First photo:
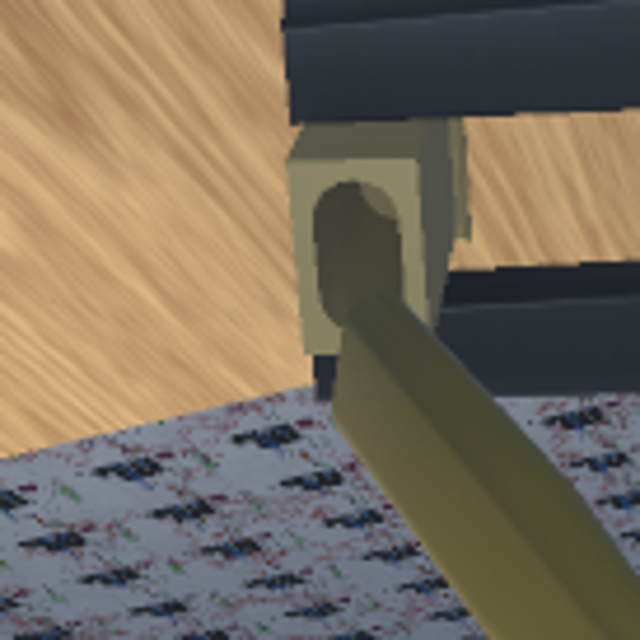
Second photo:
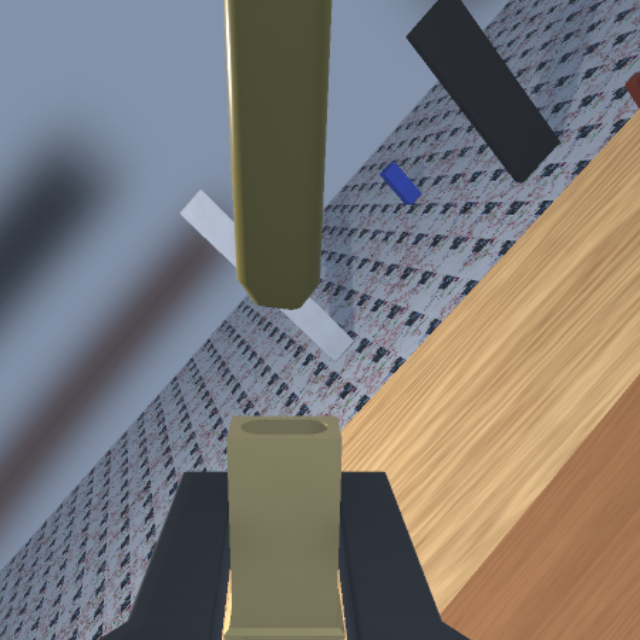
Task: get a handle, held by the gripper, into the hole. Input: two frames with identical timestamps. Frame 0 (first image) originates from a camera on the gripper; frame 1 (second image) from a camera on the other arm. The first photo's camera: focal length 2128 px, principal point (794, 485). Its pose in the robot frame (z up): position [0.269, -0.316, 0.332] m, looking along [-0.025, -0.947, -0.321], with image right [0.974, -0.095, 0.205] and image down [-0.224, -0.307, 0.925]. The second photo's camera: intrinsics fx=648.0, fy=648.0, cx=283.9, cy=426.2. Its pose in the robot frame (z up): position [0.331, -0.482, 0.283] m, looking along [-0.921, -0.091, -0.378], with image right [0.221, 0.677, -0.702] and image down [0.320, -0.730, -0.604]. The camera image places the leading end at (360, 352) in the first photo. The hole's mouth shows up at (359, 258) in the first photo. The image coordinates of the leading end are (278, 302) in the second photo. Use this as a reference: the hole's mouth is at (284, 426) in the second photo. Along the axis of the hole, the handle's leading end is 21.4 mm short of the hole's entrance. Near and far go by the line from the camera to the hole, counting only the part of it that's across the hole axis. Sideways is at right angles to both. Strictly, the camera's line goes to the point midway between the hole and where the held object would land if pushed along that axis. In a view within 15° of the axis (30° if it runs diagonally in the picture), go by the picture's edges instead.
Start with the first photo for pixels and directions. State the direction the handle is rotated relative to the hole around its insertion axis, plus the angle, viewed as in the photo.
clockwise, 13°
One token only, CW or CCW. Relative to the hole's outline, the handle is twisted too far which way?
CW
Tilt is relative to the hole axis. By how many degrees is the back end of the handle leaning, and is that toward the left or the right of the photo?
20°, toward the right.
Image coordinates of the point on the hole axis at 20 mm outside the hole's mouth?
(332, 336)
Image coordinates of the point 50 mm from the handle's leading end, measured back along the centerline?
(569, 608)
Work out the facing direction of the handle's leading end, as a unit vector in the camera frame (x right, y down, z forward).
[-0.43, -0.38, 0.82]
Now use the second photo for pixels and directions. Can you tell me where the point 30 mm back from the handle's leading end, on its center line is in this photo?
(277, 92)
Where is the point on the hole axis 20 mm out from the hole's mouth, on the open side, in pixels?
(284, 309)
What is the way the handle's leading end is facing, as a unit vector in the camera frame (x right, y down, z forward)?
[0.00, 0.76, 0.65]
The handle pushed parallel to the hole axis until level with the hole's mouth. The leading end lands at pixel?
(278, 431)
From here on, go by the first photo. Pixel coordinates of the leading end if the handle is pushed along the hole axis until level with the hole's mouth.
(385, 267)
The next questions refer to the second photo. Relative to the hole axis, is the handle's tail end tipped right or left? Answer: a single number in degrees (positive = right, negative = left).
0
